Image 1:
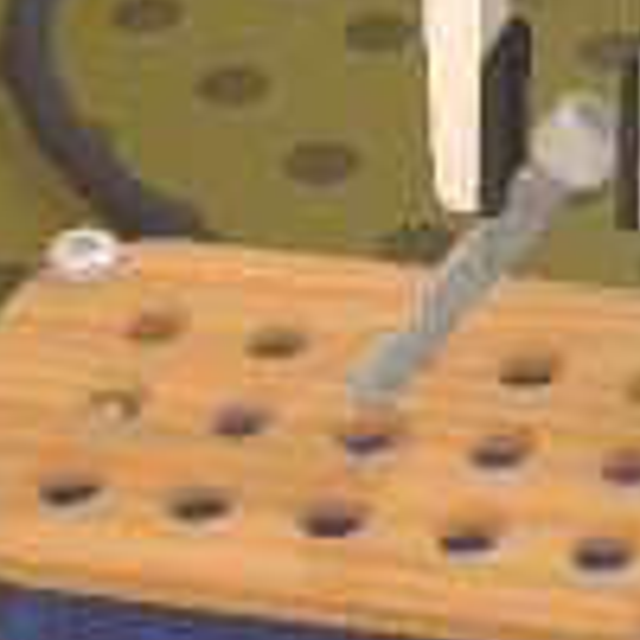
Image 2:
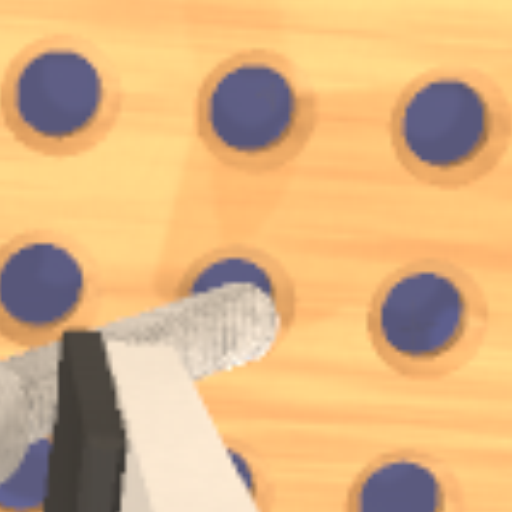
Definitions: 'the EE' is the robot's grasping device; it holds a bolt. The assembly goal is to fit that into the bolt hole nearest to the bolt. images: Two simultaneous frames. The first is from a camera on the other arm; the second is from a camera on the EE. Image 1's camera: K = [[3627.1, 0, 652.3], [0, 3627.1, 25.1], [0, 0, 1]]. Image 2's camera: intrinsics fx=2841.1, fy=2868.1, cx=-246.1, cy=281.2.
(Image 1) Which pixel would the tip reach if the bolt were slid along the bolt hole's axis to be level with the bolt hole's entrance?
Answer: (367, 425)

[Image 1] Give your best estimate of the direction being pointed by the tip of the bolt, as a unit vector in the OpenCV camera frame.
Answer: [-0.57, 0.67, 0.48]

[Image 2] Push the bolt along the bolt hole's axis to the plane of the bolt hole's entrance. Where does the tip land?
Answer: (235, 308)

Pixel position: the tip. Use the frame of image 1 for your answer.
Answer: (365, 392)

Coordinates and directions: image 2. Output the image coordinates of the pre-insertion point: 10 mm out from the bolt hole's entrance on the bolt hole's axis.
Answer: (261, 335)

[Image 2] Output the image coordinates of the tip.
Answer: (244, 319)

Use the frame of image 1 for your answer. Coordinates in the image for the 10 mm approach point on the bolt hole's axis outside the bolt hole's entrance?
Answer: (362, 340)

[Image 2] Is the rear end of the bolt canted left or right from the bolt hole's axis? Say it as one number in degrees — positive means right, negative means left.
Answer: -35

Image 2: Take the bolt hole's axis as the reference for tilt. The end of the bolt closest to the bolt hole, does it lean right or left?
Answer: It leans right.

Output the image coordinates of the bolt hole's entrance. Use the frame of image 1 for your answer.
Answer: (366, 427)

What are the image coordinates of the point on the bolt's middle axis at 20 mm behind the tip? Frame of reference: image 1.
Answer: (482, 256)

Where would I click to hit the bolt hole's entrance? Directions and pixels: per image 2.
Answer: (235, 304)

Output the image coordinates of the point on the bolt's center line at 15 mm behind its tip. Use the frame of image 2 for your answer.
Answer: (132, 359)

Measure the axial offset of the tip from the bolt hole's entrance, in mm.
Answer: 3.8

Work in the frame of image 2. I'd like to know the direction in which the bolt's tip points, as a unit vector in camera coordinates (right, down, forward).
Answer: [0.58, -0.15, 0.80]
